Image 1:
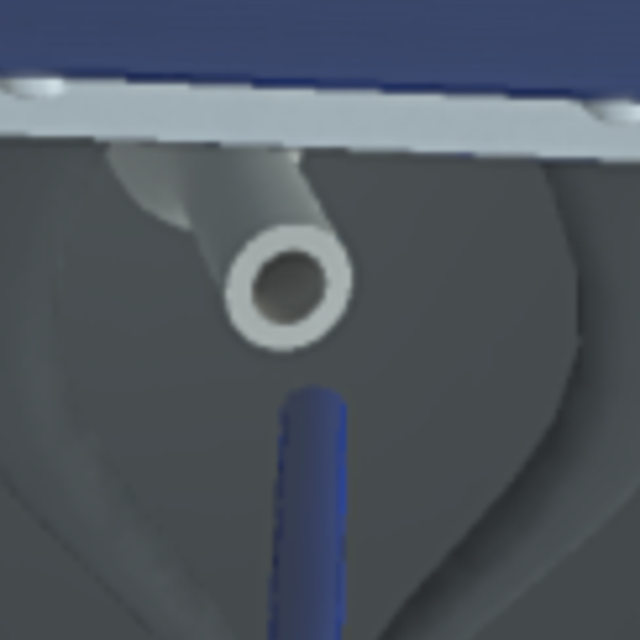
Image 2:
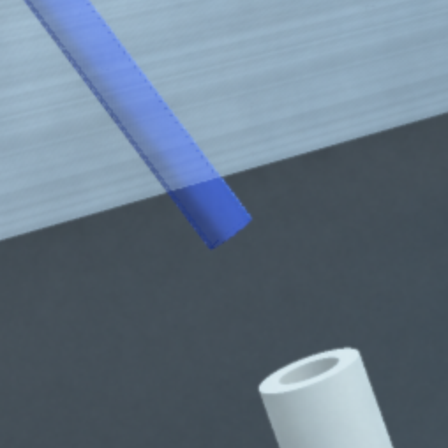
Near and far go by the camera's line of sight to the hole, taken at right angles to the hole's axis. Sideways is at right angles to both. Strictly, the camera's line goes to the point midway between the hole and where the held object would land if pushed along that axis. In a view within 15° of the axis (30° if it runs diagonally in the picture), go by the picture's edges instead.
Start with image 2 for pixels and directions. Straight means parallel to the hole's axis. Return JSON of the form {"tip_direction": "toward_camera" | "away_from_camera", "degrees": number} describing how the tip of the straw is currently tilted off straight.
{"tip_direction": "toward_camera", "degrees": 4}

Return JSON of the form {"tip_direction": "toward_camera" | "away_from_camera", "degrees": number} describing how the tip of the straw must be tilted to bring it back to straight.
{"tip_direction": "away_from_camera", "degrees": 4}

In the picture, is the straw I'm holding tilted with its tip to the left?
No

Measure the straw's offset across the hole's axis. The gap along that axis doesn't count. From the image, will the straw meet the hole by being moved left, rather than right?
No

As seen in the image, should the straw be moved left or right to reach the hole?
Right
